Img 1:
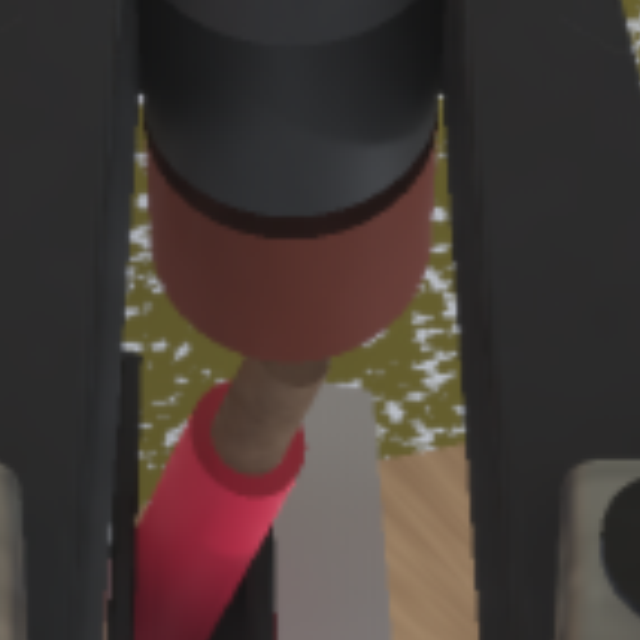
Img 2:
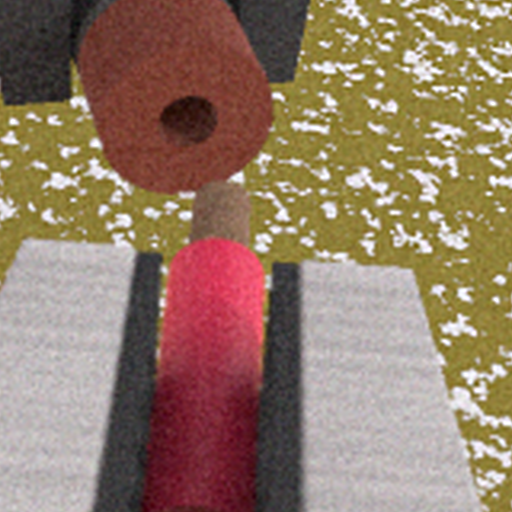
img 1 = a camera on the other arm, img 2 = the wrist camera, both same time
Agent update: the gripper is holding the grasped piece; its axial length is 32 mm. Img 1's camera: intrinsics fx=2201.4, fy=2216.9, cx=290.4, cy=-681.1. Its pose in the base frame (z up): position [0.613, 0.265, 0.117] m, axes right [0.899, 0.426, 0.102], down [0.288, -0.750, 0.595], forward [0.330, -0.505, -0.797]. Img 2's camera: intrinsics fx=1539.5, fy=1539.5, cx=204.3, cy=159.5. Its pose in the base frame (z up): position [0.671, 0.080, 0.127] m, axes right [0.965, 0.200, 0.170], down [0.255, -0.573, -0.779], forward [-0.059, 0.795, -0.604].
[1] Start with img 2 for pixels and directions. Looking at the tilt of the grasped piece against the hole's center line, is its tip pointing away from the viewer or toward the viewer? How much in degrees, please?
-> Away, 6.2 degrees
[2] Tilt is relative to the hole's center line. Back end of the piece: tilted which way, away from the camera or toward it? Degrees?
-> Toward the camera, 6.2°
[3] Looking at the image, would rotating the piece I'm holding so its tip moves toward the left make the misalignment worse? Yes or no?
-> No
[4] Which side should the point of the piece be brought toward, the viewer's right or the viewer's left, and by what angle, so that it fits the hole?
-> The viewer's left, 15.8°
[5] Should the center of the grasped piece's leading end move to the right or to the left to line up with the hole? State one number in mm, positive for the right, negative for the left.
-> -0.1
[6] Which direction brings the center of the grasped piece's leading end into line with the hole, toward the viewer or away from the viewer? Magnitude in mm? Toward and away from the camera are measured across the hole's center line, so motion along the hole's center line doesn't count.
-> Toward, 0.1 mm
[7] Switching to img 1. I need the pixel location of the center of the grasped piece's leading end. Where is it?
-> (293, 350)
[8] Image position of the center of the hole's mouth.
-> (290, 229)
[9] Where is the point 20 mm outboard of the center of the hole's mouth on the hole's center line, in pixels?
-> (290, 456)
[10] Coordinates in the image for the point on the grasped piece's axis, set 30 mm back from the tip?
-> (145, 635)
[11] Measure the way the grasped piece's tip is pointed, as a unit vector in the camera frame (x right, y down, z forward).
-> [0.29, -0.80, -0.52]
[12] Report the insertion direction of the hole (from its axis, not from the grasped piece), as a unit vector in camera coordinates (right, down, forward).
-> [0.00, -0.84, -0.54]
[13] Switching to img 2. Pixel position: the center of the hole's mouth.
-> (187, 122)
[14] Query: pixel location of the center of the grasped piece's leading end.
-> (222, 202)
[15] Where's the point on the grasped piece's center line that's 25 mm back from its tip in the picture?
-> (202, 456)
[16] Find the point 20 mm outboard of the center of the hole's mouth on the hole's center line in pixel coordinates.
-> (255, 286)
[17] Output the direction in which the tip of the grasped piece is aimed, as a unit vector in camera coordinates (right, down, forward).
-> [0.06, -0.58, 0.81]
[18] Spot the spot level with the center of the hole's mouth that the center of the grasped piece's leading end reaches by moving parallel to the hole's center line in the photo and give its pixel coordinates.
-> (189, 123)
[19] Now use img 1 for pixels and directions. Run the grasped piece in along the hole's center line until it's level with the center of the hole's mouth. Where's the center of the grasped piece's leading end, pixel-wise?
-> (293, 227)
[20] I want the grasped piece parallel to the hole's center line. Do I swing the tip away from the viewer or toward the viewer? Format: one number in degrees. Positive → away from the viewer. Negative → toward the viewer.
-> 0.0
